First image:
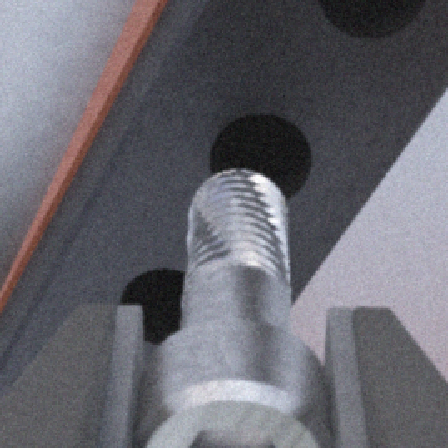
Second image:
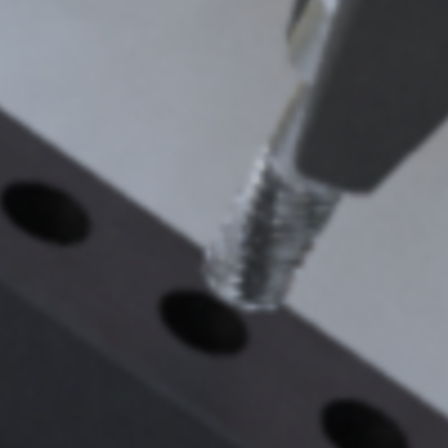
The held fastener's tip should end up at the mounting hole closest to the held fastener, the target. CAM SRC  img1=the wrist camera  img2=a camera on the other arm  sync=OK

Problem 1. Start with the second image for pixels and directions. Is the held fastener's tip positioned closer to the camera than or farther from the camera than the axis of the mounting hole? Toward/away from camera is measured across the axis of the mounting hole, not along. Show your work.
The second image: tip at (242, 282), mounting hole at (203, 322)
The first image: tip at (238, 209), mounting hole at (260, 161)
Let g be the gap along the axis, d the offset away from the second image's camera, and s the offset to the right in the second image
s ≈ 2.1 mm
In the second image it looks 7.0 mm out along the axis: 0.82 g + 0.58 d = 7.0
In the first image it looks -2.8 mm across the axis (right is positive): 0.94 d - 0.34 s = -2.8
Solving: g = 10.1 mm, d = -2.2 mm
Final answer: Closer
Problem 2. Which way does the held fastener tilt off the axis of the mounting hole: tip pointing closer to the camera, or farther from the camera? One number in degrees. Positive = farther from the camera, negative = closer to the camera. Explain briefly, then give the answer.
If it were straight, the held fastener would be seen about 56° from end-on
It's seen about 55° from end-on
Its back end leans 56 - 55 = 1° closer to the camera, so its tip points farther from the camera
Final answer: +1
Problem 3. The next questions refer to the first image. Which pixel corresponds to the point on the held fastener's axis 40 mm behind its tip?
(233, 423)
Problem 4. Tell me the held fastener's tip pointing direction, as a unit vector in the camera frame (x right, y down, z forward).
[0.00, -0.60, 0.80]
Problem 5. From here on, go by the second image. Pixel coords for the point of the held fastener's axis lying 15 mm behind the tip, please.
(288, 198)
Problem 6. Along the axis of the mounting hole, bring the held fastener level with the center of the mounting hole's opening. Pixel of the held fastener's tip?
(212, 338)
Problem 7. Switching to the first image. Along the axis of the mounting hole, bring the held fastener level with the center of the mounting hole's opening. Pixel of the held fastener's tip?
(239, 170)
